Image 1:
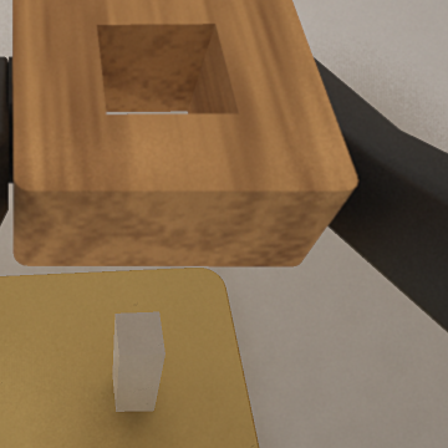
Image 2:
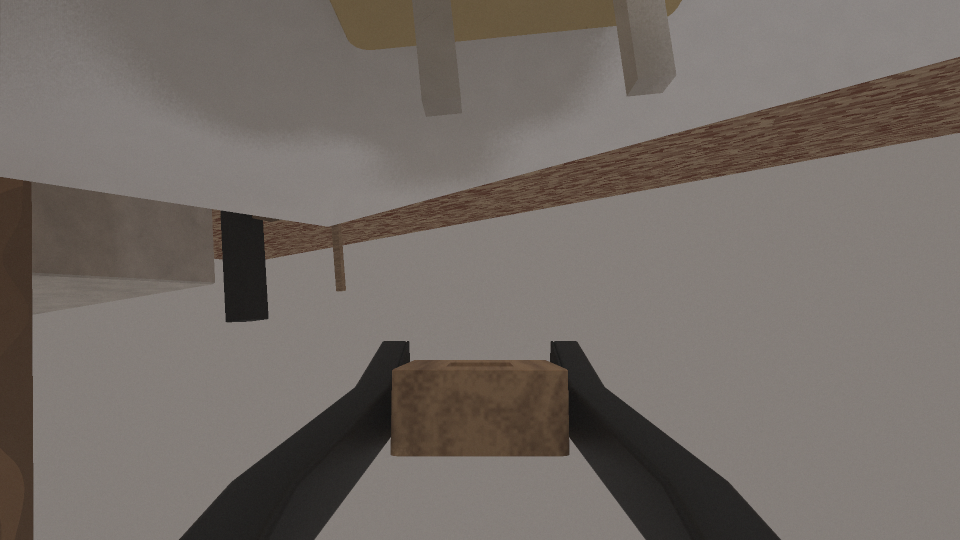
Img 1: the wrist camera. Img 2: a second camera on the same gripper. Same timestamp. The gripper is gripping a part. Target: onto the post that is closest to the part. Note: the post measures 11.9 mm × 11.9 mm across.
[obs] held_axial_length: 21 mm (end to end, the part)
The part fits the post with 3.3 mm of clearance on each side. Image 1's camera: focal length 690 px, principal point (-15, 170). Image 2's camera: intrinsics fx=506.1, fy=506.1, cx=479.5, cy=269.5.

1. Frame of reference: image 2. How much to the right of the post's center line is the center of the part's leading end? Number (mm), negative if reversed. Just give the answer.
+3.3
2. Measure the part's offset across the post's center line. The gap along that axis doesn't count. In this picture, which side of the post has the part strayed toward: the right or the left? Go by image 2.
It has strayed toward the right.
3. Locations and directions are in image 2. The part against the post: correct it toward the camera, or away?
away
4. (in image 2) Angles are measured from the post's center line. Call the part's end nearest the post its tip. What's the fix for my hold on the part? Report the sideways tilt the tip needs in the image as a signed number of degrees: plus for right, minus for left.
-6°
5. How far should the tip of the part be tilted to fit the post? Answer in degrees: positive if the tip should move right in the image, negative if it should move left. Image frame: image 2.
-6°
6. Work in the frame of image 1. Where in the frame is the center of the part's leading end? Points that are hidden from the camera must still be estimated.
(141, 152)
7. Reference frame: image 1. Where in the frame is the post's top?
(139, 333)
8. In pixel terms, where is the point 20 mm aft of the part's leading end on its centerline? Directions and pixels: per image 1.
(162, 71)
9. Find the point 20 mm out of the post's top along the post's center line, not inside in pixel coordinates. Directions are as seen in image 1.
(143, 300)
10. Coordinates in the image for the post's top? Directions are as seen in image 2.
(442, 107)
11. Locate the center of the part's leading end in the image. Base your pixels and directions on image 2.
(479, 364)
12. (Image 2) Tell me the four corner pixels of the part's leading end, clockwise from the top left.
(390, 369), (413, 359), (546, 359), (569, 369)
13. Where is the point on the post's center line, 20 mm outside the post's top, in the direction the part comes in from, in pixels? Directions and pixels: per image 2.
(448, 168)
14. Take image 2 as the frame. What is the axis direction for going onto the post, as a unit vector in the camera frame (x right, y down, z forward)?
[-0.10, -0.99, 0.11]
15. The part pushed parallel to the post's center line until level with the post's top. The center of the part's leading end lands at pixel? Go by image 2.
(453, 104)
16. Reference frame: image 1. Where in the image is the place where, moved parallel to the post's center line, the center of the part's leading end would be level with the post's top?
(127, 336)
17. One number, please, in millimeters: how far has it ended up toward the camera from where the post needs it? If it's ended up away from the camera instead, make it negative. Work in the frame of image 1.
+1.6 mm
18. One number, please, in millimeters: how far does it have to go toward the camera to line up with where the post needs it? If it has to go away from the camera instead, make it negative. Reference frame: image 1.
-1.6 mm
